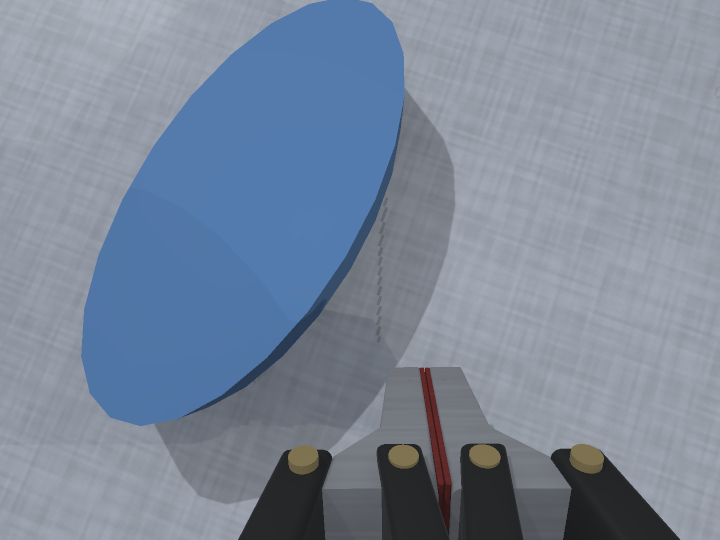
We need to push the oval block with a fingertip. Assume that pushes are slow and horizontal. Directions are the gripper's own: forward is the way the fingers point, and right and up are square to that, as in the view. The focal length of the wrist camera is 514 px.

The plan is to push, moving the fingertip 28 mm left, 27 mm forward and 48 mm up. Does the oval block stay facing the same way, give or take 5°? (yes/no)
no

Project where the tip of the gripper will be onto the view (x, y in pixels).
[294, 160]

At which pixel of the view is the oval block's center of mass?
[258, 211]

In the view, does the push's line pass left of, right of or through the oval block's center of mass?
Right of it
